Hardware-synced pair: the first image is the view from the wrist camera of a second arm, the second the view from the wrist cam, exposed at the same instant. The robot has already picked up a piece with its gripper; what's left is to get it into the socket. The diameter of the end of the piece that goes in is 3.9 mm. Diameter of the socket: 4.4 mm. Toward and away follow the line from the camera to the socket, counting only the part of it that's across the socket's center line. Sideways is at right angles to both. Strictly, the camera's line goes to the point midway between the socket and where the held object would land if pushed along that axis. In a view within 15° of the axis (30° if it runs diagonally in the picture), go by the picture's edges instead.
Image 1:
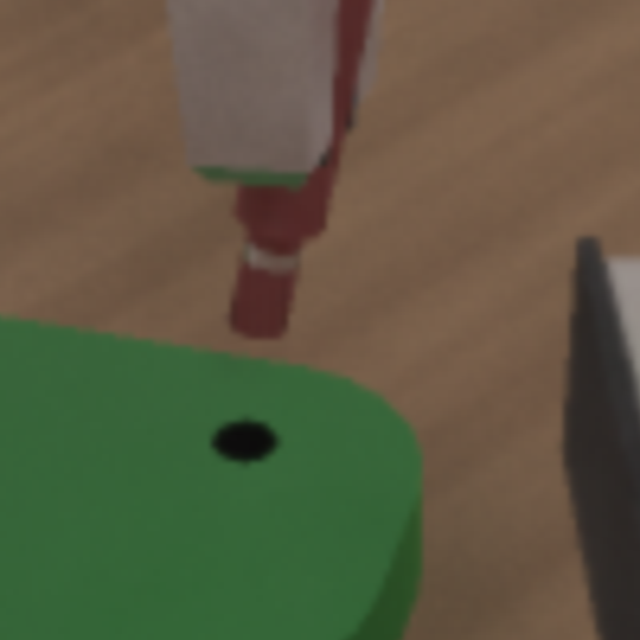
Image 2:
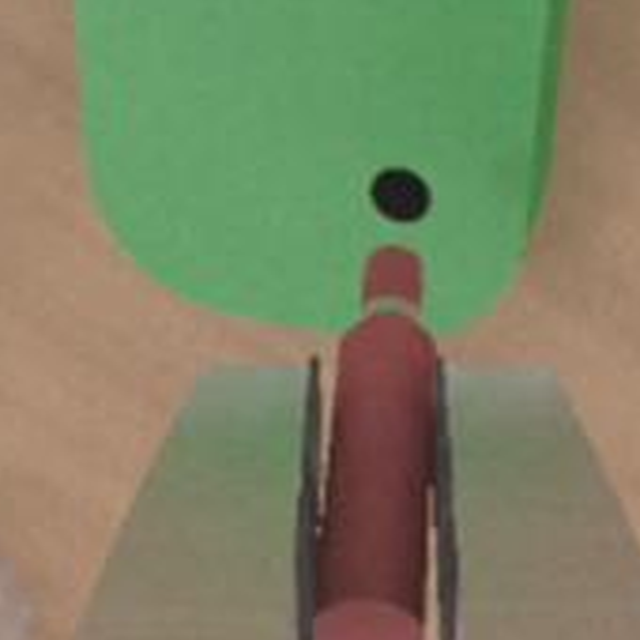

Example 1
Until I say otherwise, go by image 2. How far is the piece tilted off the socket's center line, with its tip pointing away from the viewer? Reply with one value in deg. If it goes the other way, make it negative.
-3
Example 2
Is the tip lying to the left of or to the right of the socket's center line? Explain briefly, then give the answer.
Tip at (393, 266), socket at (400, 195)
Gap along the axis ≈ 8.4 mm
Pushed straight in, it lands at (426, 206)
Its miss has a component of 27.7 px to the right
Scale that way ≈ 14.55 px/mm
Offset = 27.7 / 14.55 = 1.9 mm
=> right
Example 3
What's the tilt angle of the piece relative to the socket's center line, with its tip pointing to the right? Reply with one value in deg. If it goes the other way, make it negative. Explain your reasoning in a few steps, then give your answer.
Tip at (393, 266)
20 mm back along its center line: (377, 497)
If it were straight, that would be at (298, 446)
The difference has a component of 94.6 px to the right
At about 18.0 px/mm, that's 94.6 / 18.0 = 5.3 mm
Its rear end leans asin(5.3 / 20) = 15° that way, so its tip points to the left
=> -15
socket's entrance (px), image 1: (245, 441)
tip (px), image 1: (256, 326)
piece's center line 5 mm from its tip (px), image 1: (270, 260)
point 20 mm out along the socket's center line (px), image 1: (236, 198)
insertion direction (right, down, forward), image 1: [0.05, 0.82, 0.56]
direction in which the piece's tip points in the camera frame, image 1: [-0.17, 0.89, 0.41]
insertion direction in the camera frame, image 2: [0.27, -0.51, 0.81]
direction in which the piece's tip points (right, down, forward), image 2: [0.05, -0.66, 0.75]
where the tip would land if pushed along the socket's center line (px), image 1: (259, 425)
